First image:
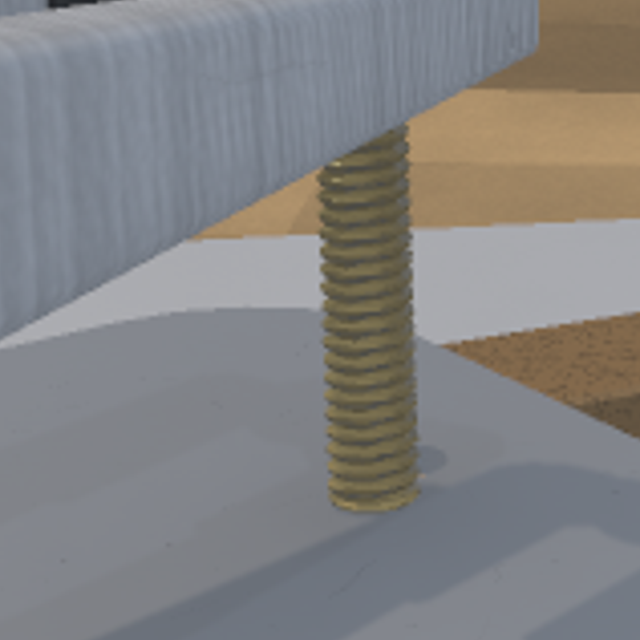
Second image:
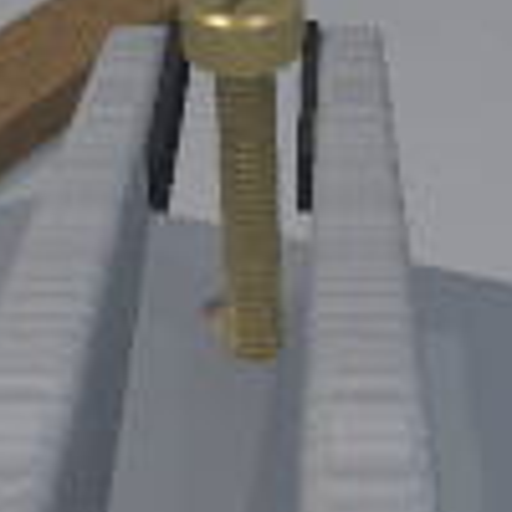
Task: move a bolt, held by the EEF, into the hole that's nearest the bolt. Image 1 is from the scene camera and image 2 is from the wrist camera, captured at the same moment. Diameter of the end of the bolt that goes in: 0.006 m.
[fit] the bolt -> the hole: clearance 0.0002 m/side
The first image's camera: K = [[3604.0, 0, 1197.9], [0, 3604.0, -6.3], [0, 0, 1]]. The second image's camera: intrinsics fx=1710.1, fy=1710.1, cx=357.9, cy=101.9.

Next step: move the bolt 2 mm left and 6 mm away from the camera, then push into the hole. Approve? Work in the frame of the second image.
Yes. It's already straight, so go ahead.
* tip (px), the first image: x=374, y=497
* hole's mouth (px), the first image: x=399, y=461
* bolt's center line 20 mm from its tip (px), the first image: x=364, y=203
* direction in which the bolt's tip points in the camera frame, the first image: [-0.02, 0.97, 0.24]
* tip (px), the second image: x=255, y=347
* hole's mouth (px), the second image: x=230, y=311
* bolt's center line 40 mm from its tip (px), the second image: x=242, y=12
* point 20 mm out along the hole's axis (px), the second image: x=223, y=157
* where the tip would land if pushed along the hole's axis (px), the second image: x=256, y=348
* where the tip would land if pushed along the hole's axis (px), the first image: x=374, y=499

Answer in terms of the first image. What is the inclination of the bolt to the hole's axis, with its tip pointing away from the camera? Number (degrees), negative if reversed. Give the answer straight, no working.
0.0
